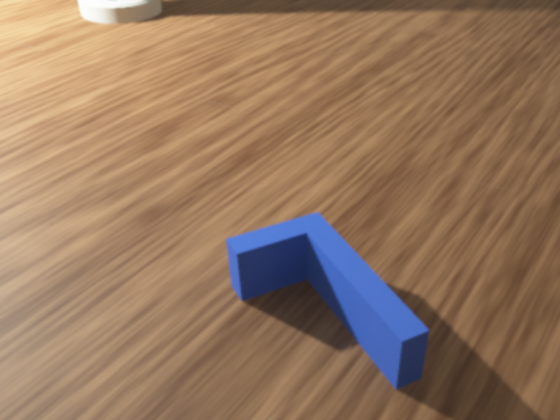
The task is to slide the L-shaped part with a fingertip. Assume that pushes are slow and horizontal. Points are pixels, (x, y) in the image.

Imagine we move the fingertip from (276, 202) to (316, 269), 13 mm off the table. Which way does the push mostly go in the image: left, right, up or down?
down

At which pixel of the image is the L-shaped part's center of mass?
(329, 283)

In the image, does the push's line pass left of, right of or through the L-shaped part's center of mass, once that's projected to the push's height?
Through it

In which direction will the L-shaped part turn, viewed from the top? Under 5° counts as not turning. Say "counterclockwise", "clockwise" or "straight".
straight
